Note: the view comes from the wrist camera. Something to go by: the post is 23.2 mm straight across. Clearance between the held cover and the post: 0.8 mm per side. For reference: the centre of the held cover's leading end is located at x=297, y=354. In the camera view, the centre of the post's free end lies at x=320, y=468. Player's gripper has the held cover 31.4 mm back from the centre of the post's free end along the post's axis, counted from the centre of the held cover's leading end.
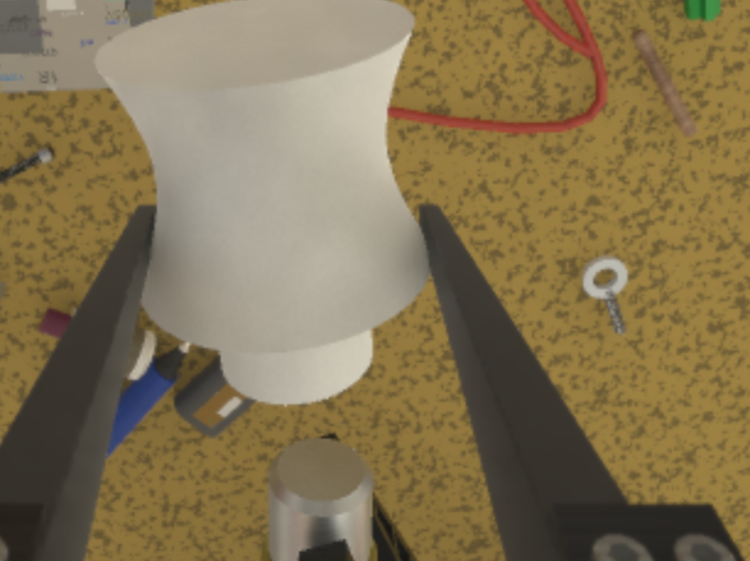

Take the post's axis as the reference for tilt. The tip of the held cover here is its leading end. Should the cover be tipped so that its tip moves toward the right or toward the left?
Its tip should move toward the left.

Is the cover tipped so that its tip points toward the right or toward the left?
Its tip points toward the right.

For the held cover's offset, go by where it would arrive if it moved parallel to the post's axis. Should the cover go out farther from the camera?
Yes

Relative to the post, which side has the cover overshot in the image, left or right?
Left

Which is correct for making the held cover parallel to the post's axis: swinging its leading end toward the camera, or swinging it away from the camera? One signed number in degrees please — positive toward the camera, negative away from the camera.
1

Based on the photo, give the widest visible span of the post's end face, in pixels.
87 px

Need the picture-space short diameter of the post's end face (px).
63 px

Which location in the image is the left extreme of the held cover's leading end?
x=222, y=360

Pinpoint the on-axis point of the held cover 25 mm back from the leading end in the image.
x=282, y=247

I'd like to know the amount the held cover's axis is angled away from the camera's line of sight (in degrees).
54°

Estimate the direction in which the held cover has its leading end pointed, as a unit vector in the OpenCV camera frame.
[0.12, 0.94, 0.31]

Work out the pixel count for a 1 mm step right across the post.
4.6

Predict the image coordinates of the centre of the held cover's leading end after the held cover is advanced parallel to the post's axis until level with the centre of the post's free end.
x=296, y=478
